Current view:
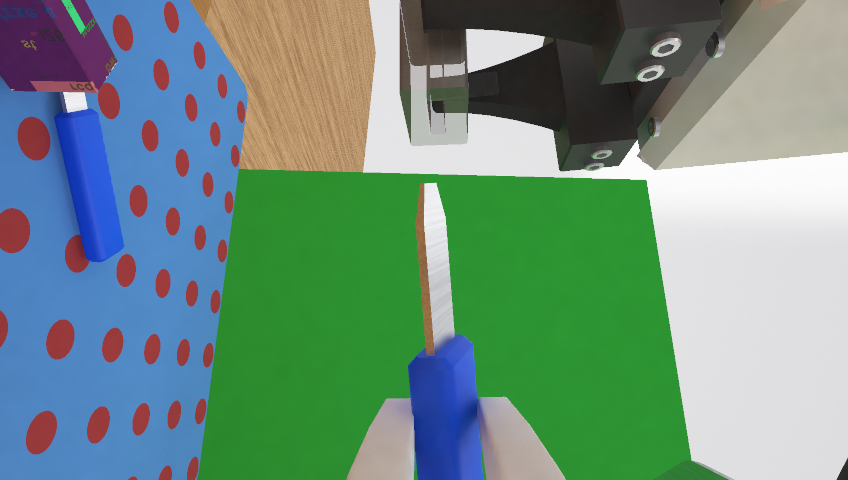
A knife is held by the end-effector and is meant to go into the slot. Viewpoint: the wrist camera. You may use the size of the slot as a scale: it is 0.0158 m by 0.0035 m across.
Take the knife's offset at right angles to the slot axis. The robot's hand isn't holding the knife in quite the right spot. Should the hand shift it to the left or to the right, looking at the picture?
It should shift it to the right.
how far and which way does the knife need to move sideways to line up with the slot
2 mm right
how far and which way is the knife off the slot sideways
2 mm left
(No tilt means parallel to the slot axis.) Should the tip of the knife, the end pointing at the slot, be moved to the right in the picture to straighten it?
Yes
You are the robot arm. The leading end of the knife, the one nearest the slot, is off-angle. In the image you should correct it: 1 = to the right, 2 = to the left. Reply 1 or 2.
1
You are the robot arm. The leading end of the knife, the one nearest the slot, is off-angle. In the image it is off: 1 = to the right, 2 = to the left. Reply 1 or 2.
2
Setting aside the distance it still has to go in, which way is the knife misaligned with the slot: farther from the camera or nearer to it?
Nearer
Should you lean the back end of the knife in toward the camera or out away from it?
toward
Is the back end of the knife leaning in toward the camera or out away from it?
away
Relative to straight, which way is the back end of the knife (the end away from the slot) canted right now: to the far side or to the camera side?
Far side
